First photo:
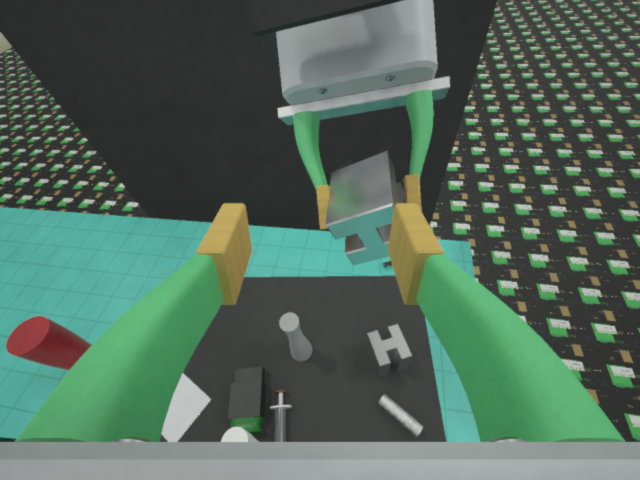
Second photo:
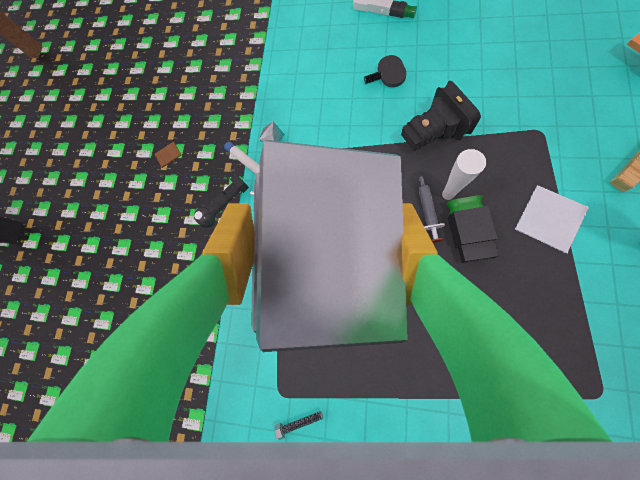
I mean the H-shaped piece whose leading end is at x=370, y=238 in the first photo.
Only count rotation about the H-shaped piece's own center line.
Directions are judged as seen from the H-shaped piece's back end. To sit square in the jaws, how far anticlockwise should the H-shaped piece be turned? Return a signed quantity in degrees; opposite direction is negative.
16
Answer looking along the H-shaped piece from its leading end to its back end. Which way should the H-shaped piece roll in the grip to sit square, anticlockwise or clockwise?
Clockwise
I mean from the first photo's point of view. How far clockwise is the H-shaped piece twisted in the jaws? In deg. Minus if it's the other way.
-16
